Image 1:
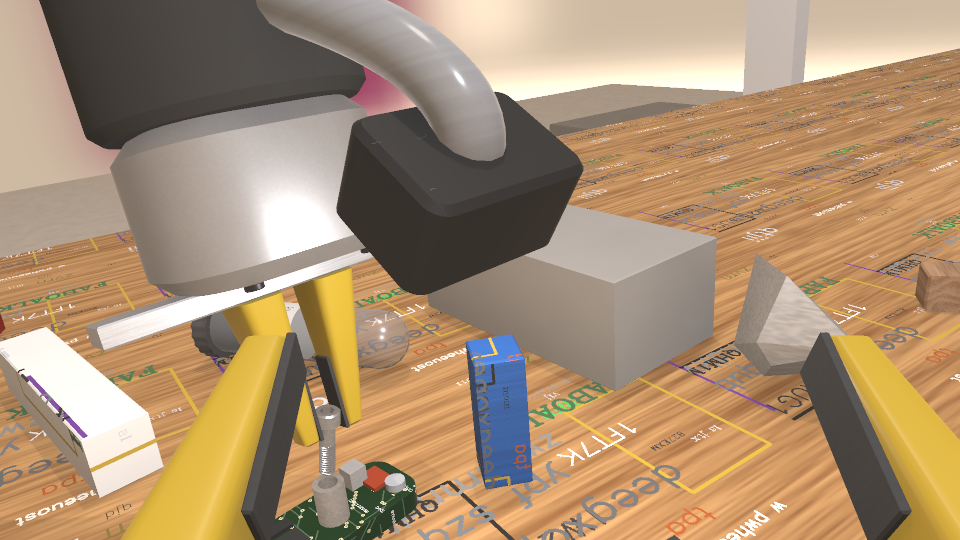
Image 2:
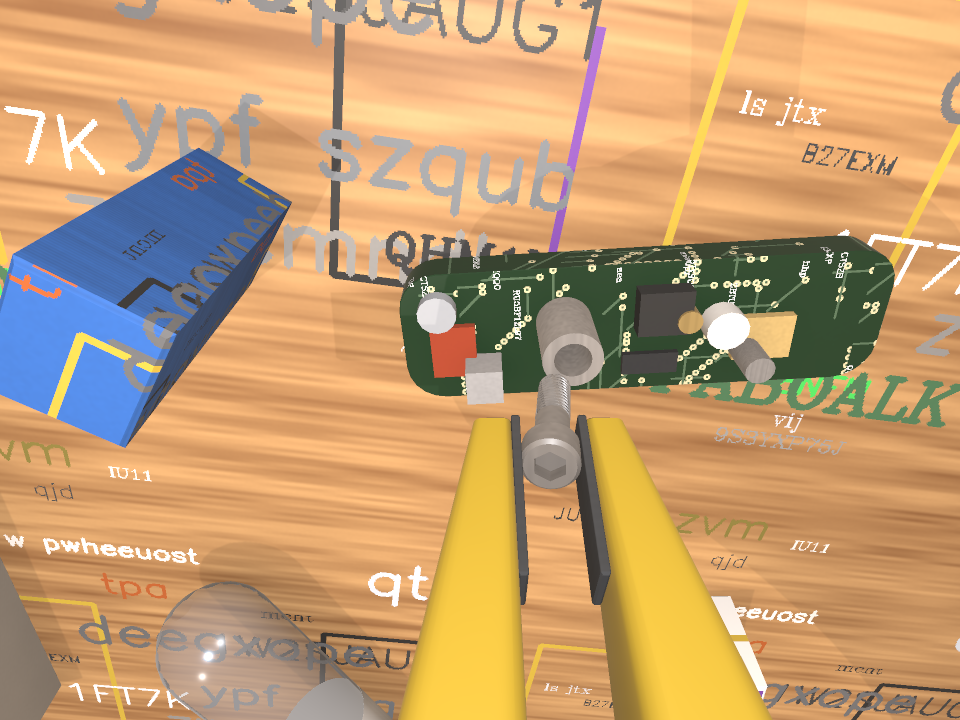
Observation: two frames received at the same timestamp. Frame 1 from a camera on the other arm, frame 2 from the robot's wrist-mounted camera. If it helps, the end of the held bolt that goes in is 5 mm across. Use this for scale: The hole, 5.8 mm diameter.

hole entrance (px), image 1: (327, 482)
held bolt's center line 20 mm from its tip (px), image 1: (327, 412)
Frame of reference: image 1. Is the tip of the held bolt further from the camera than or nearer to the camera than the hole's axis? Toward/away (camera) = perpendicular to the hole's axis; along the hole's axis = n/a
further
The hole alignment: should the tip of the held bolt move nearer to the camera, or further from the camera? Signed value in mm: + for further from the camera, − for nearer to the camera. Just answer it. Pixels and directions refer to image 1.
-5.2
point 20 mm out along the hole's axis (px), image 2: (593, 443)
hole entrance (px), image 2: (573, 360)
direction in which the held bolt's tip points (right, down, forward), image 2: [0.13, -0.44, 0.89]
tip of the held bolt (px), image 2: (554, 387)
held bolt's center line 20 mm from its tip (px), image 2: (550, 463)
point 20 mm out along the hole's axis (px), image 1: (316, 424)
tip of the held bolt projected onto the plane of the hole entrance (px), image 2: (554, 385)
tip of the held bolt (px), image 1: (327, 470)
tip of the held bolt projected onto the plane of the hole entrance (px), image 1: (327, 472)
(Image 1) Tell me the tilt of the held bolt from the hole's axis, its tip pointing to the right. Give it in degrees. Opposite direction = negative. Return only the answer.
-8.8
